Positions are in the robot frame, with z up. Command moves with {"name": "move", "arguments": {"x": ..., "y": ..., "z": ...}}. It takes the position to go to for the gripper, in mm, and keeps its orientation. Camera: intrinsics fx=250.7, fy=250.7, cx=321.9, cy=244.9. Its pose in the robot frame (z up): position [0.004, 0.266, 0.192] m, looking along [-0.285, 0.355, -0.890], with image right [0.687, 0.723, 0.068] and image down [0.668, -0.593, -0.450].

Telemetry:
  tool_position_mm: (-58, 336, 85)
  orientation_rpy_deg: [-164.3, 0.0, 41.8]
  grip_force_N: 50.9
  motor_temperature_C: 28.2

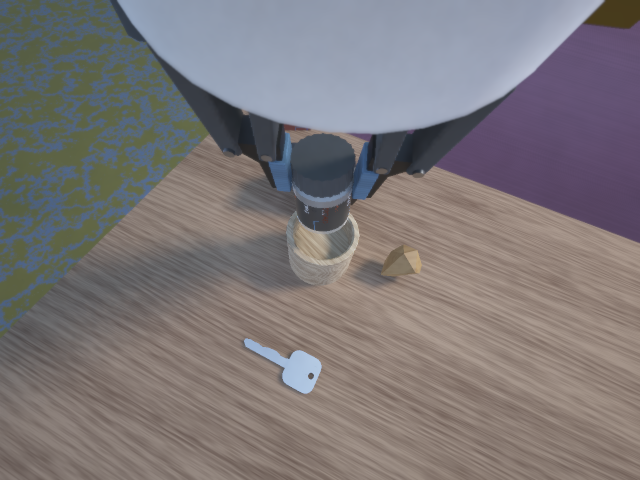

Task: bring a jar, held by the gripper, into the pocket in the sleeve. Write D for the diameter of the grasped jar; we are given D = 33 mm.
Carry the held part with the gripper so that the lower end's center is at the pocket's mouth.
{"name": "move", "arguments": {"x": -54, "y": 334, "z": 70}}
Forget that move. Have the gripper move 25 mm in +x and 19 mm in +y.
{"name": "move", "arguments": {"x": -33, "y": 355, "z": 85}}
